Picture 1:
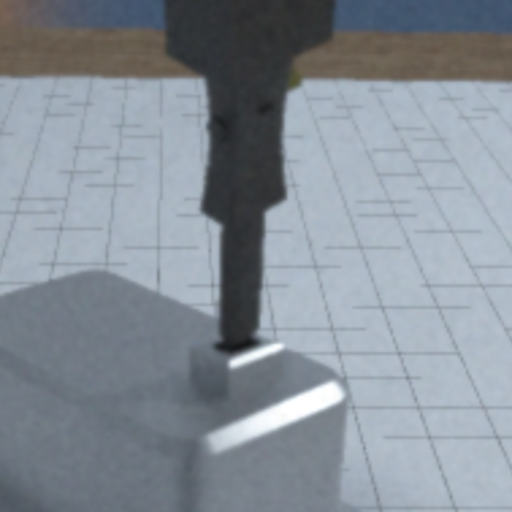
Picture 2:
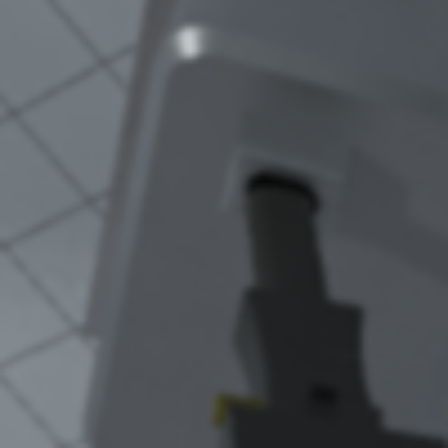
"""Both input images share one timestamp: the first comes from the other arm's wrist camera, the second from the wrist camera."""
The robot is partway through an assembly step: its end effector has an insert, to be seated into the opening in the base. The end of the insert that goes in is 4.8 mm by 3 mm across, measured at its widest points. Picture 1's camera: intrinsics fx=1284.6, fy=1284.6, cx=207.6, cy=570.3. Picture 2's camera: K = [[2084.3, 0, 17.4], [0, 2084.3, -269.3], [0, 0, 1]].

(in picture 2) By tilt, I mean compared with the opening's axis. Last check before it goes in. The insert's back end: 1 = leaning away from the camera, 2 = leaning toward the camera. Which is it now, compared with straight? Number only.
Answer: 2

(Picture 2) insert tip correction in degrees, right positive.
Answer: 12.0
